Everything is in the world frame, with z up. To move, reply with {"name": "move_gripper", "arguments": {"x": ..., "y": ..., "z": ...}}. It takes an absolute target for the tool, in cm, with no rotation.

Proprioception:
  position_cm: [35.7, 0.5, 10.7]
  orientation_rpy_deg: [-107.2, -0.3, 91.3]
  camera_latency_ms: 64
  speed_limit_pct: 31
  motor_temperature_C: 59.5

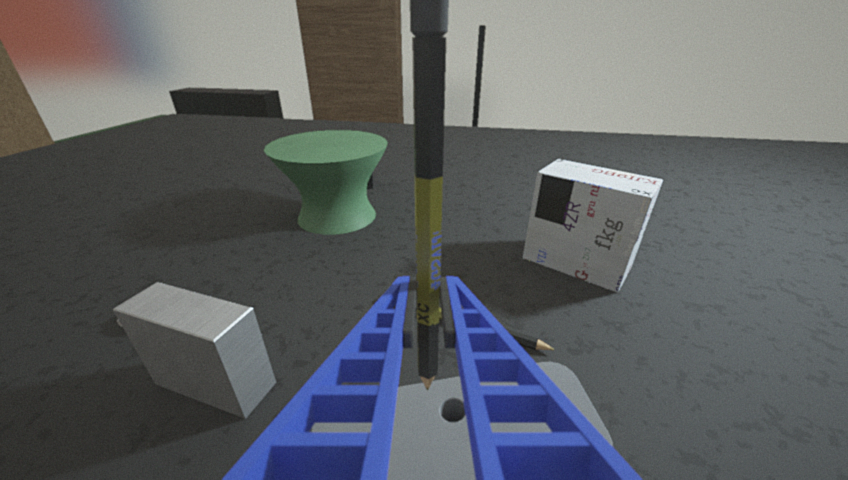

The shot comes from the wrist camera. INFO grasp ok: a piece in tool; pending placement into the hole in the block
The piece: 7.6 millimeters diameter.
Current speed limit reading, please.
31%
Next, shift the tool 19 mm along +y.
{"name": "move_gripper", "arguments": {"x": 35.7, "y": 2.4, "z": 10.7}}
